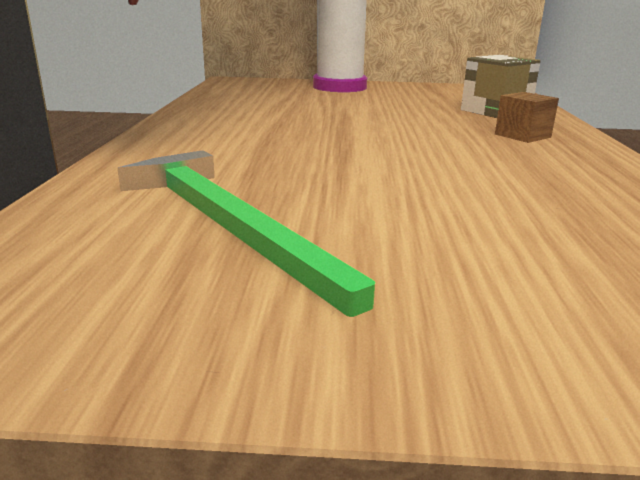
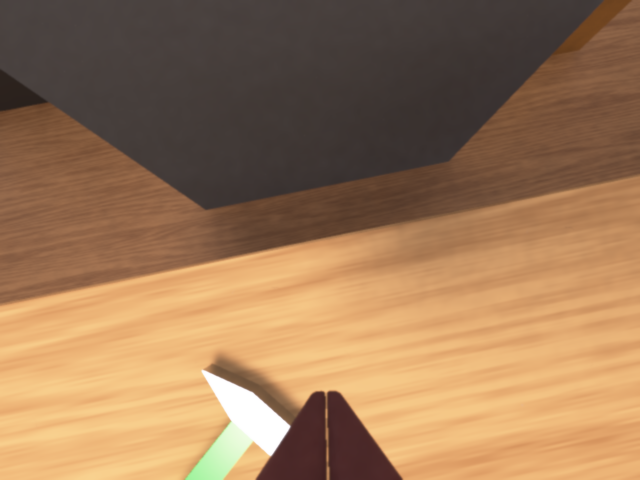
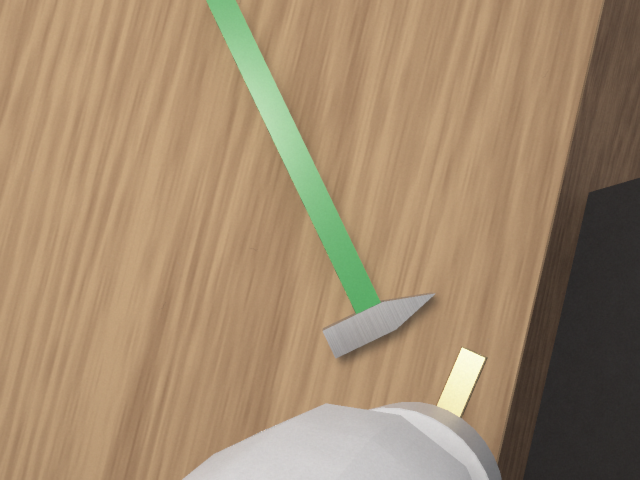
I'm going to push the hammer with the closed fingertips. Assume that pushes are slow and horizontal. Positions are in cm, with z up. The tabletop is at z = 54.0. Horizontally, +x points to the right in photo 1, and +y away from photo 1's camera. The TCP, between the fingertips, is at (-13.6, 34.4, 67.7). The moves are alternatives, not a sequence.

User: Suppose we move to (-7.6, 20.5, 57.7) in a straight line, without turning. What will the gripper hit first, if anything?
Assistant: Nothing

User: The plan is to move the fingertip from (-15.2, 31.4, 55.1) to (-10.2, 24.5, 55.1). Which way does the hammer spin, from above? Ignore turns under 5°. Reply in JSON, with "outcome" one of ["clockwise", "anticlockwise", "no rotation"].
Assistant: {"outcome": "anticlockwise"}

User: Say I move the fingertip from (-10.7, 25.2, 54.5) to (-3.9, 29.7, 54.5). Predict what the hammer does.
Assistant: It slides, and turns counterclockwise by about 60° (seen from above).
